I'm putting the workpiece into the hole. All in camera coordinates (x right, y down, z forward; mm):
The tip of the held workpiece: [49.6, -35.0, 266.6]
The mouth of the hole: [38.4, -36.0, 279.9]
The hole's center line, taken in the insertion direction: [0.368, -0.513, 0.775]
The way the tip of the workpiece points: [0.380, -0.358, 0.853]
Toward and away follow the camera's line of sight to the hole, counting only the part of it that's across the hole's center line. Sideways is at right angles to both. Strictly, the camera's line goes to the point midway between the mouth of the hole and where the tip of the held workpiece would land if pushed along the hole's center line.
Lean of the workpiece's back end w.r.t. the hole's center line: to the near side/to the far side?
near side
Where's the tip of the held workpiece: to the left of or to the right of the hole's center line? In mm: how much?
right, 11.0 mm
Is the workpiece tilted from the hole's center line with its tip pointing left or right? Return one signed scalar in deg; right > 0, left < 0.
5
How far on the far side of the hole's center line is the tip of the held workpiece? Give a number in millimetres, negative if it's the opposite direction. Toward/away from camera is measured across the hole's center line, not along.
-11.7
